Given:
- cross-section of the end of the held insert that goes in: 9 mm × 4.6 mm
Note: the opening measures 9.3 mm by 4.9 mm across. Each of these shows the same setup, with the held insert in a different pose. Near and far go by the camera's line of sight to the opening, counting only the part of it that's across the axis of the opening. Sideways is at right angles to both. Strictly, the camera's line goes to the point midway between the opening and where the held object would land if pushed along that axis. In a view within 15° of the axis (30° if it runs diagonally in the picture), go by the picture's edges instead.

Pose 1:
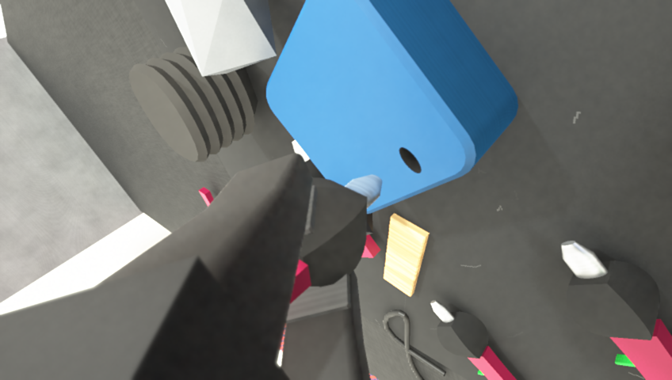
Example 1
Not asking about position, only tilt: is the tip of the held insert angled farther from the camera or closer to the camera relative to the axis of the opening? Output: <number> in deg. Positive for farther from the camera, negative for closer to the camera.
5

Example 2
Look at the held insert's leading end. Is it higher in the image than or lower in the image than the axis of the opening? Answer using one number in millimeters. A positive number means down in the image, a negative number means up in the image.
-2.7

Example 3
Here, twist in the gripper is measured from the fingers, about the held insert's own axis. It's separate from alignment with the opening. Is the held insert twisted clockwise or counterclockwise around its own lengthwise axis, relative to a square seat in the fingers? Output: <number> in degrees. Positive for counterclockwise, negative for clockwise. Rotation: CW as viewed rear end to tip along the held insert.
-20

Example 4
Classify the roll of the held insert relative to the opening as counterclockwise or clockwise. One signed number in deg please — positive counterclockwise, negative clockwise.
42

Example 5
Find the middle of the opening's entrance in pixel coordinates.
(410,160)

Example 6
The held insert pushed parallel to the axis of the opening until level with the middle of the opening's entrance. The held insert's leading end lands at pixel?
(404,152)

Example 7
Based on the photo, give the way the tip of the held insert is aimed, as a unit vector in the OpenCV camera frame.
[0.62, -0.53, 0.57]

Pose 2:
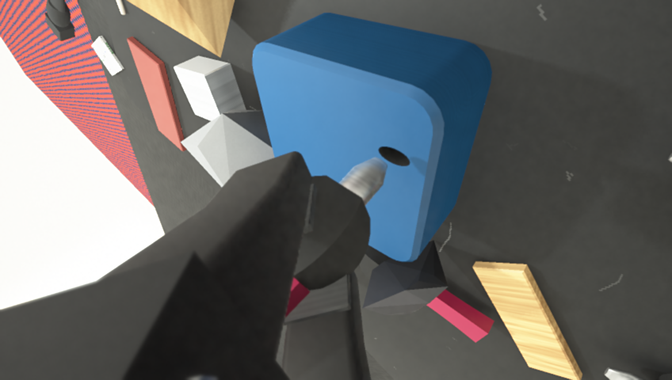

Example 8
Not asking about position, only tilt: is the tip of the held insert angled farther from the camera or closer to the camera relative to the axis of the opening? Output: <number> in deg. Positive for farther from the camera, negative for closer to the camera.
-17

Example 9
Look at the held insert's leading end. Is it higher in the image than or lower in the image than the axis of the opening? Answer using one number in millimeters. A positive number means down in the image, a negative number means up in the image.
-1.3

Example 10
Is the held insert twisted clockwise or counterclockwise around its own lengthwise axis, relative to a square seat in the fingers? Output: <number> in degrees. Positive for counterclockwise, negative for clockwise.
-22

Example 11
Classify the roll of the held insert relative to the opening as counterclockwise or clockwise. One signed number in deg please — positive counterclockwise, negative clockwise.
1

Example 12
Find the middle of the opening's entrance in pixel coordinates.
(393,156)

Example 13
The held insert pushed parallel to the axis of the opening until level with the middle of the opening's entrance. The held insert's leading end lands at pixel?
(393,149)

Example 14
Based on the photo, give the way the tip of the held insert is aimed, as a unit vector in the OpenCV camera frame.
[0.65, -0.72, 0.24]
